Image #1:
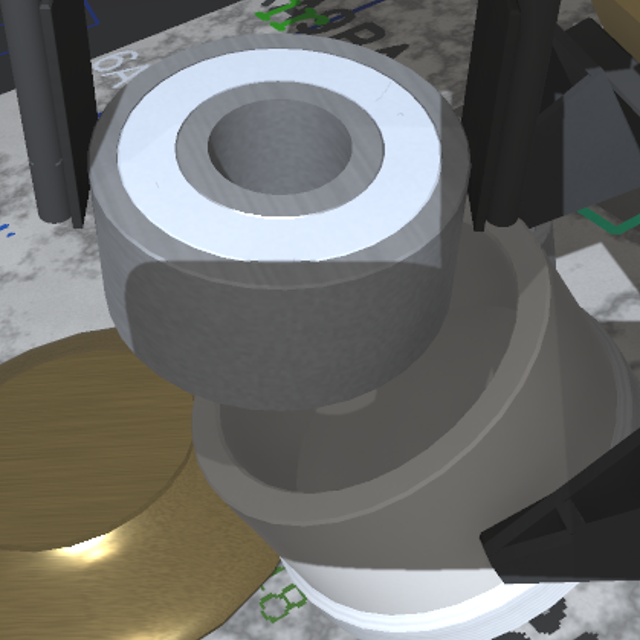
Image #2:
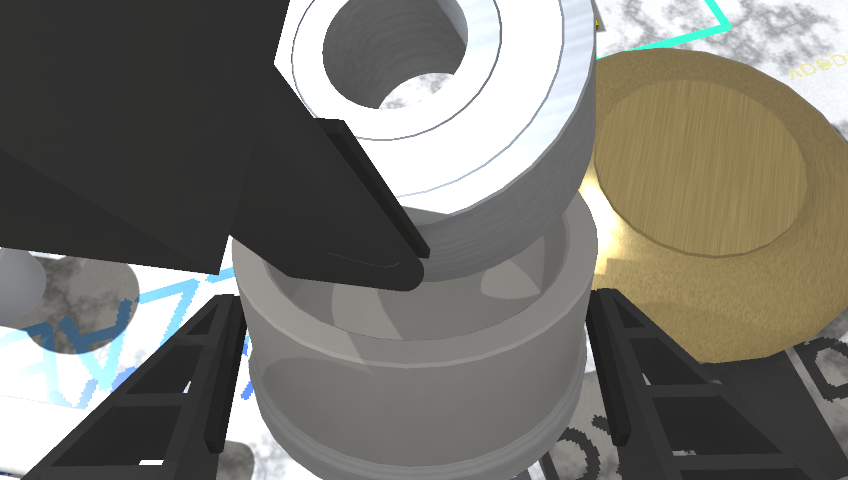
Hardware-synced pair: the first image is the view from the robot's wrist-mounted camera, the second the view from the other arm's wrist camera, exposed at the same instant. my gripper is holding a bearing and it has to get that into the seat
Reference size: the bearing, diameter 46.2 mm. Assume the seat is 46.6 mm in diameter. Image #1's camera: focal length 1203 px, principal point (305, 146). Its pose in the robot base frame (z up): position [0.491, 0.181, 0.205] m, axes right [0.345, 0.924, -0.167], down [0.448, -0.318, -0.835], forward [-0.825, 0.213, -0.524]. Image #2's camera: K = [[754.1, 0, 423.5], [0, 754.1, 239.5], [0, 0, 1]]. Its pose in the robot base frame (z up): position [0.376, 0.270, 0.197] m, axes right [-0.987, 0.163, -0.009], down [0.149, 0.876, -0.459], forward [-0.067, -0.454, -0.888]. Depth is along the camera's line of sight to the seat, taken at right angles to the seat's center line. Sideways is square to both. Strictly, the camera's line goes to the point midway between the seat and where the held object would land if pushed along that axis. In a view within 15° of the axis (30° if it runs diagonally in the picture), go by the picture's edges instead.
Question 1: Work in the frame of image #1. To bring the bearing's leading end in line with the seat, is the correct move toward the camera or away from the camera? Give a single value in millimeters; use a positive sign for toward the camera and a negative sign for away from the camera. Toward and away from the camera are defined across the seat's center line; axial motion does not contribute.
3.2
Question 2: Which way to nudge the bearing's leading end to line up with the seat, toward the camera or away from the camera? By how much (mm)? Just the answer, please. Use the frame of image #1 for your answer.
3.2 mm toward
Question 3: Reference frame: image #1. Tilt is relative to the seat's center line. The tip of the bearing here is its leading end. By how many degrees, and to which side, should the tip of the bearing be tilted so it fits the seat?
26° to the right
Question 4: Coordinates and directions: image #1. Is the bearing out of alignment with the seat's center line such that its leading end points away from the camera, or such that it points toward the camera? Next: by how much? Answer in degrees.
20° away
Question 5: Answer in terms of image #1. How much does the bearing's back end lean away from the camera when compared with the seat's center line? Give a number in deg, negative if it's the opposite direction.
-20
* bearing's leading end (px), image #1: (278, 267)
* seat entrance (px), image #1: (359, 340)
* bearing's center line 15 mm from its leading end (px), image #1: (279, 186)
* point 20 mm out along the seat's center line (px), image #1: (284, 247)
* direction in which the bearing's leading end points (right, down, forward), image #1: [-0.02, 0.75, 0.66]
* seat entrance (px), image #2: (414, 224)
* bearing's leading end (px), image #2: (431, 126)
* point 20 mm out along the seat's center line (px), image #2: (412, 112)
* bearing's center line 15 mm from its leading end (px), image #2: (407, 72)
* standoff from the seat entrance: 15.8 mm
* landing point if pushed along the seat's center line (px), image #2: (431, 212)
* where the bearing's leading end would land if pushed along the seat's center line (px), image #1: (337, 339)
